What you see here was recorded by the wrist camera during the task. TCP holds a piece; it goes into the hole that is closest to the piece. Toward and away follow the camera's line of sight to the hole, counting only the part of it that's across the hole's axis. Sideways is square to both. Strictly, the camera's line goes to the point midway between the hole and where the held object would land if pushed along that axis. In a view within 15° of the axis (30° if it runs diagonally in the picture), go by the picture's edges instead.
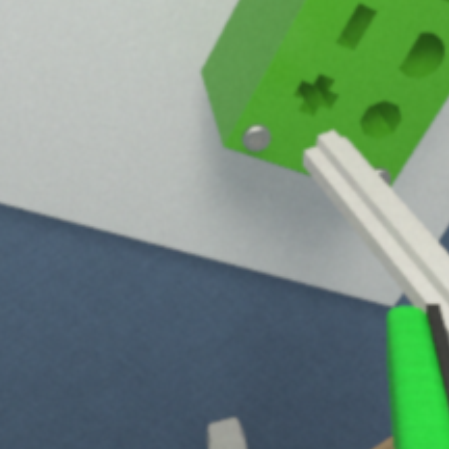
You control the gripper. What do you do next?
Tilt the piece's rear end 10.1 degrees to the left and 16.1 degrees nearer to the camera, pivoting on its tip. Turn it 29.3 degrees clockwise, as seen from its rear end. Move the piece 4.2 mm to the right and 1.0 mm nearer to the camera. Then slide it straight in.

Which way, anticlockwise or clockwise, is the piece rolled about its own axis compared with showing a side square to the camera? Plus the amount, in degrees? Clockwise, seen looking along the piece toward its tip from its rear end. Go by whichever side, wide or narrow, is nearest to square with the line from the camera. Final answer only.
32.6 degrees clockwise

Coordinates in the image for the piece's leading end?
[324, 150]

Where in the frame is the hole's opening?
[316, 95]

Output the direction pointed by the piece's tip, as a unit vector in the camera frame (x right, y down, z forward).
[-0.50, -0.52, 0.69]

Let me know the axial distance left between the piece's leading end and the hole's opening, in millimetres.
18.1

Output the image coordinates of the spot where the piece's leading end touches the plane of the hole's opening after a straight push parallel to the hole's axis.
[301, 107]

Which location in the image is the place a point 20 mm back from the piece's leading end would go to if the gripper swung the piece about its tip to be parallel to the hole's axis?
[354, 210]

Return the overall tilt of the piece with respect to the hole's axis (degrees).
19.0
